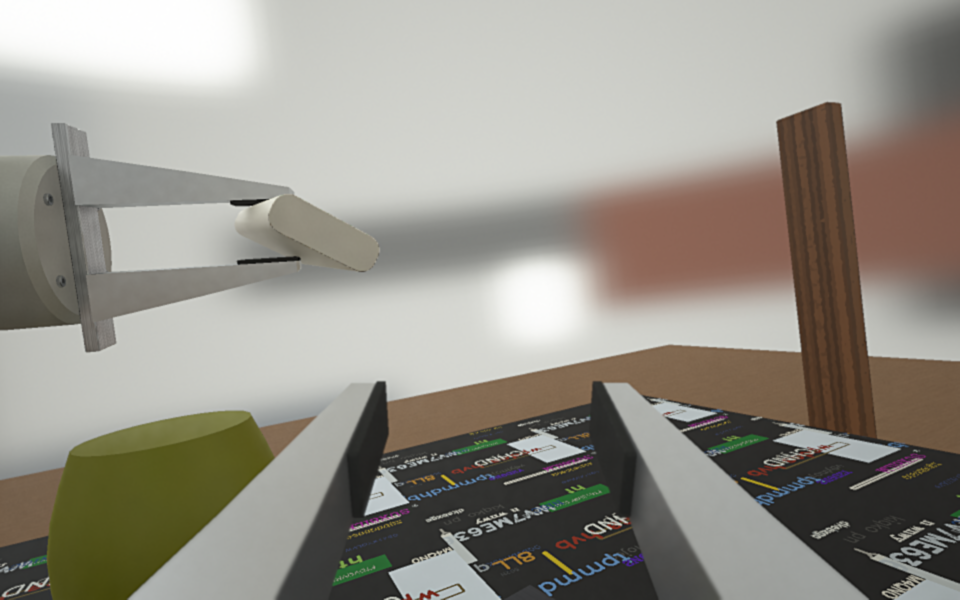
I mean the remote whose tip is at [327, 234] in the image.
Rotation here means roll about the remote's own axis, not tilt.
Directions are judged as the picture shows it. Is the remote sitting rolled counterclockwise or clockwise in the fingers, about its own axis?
clockwise
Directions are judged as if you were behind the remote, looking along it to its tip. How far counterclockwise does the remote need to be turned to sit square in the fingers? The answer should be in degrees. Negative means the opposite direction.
-30
